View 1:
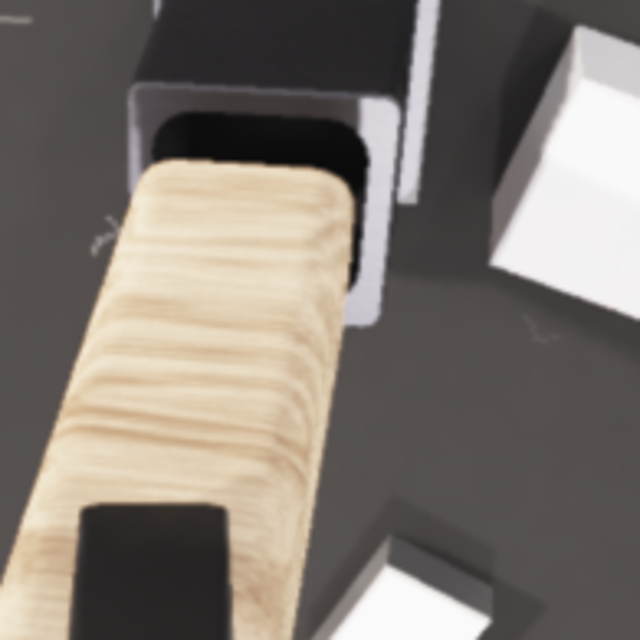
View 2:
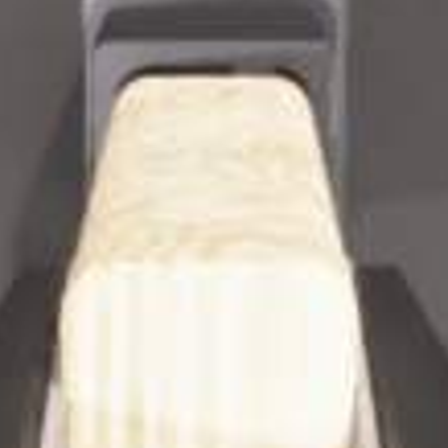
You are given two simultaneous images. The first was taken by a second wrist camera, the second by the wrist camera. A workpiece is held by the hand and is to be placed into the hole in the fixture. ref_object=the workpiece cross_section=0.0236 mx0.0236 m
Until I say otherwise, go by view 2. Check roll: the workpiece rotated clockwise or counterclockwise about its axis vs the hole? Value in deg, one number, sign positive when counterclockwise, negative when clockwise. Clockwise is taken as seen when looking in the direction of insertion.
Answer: 0
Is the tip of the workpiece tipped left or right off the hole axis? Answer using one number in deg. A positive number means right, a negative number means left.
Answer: 0
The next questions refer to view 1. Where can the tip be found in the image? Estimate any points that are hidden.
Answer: (242, 256)
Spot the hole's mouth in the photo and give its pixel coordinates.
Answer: (257, 210)
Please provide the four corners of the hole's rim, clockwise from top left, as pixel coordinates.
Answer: (151, 108), (374, 120), (357, 307), (152, 291)
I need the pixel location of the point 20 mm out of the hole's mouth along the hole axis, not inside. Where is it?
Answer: (233, 310)
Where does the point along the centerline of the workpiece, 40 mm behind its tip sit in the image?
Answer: (184, 488)
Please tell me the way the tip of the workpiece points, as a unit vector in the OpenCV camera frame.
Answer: [0.23, -0.69, 0.69]
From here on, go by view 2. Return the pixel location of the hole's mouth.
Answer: (212, 161)
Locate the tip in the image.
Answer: (211, 173)
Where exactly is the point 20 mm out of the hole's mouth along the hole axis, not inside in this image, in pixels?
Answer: (212, 196)
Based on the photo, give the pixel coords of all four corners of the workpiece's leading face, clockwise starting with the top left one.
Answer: (117, 81), (305, 81), (303, 263), (119, 263)
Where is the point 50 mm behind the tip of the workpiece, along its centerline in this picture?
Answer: (210, 279)
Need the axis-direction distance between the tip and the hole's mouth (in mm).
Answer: 9 mm
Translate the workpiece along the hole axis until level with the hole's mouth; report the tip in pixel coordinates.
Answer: (211, 157)
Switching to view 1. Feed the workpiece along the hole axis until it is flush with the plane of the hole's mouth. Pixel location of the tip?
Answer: (253, 211)
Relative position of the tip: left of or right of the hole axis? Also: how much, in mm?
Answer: 0 mm
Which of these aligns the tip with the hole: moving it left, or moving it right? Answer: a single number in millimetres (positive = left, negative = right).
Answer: 0
